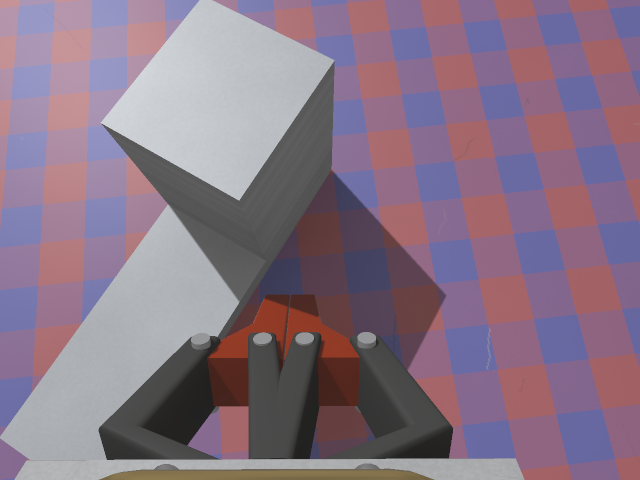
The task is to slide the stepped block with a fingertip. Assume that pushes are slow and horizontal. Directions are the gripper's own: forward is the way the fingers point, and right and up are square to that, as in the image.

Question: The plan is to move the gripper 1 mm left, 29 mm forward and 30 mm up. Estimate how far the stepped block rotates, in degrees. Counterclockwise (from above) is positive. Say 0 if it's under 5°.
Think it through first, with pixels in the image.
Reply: The push goes from (291, 316) to (288, 186).
In the image, it goes mostly up.
The center of mass is at (217, 199). Projected to the push's height, it's at (220, 204).
The push's line passes right of the center of mass.
Pushing up, right of the center of mass, turns it counterclockwise.
Answer: 9

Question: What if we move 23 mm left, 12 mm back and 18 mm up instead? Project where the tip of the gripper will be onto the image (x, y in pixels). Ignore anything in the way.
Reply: (197, 287)

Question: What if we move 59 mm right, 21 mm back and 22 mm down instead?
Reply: (501, 424)

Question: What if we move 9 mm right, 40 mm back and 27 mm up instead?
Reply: (321, 321)

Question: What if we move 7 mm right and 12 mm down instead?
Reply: (315, 349)

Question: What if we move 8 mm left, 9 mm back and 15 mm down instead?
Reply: (263, 376)
